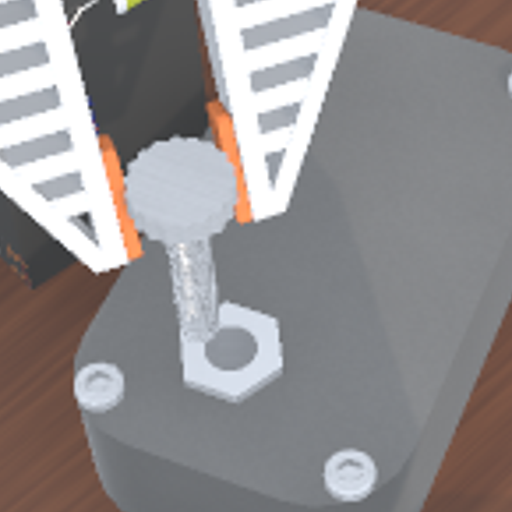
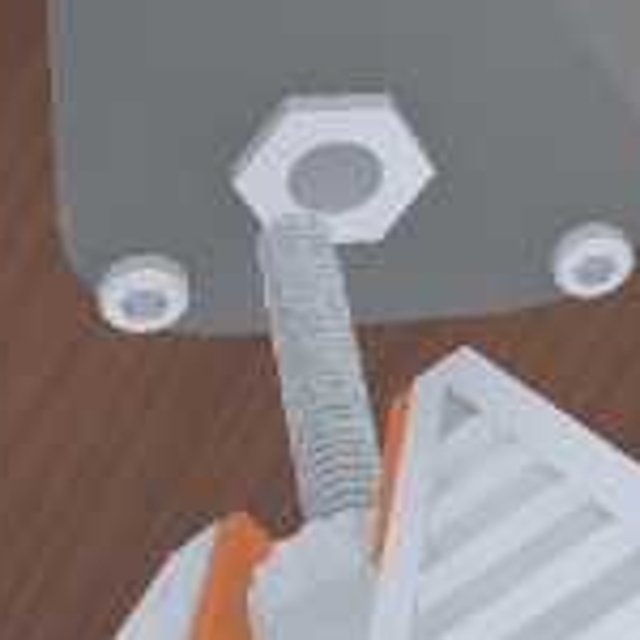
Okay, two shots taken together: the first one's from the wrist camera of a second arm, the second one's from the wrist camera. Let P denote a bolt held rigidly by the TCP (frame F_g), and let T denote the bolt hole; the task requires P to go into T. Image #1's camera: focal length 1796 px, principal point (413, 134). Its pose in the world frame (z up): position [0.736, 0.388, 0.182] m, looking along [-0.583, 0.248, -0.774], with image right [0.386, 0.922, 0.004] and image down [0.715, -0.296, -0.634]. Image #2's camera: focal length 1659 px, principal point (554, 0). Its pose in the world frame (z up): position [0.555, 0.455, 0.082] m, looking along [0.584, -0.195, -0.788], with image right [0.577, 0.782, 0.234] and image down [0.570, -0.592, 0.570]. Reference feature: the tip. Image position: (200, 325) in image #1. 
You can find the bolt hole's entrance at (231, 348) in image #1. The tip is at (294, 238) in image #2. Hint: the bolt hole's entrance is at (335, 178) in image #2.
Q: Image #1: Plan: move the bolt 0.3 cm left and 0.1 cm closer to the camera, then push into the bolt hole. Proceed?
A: Not yet. That move goes the wrong way. Shift the bolt 0.3 cm right and 0.1 cm closer to the camera. Then guide it straight in.
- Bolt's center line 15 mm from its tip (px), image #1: (190, 255)
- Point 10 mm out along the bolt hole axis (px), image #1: (224, 302)
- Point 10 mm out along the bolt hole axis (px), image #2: (356, 282)
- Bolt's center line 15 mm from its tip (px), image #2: (329, 417)
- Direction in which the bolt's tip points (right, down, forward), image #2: [-0.26, -0.59, 0.77]
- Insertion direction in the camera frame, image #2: [-0.23, -0.57, 0.79]
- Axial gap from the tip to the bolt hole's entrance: 0.5 cm
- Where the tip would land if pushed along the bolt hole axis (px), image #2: (287, 192)
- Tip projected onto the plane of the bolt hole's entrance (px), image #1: (203, 346)
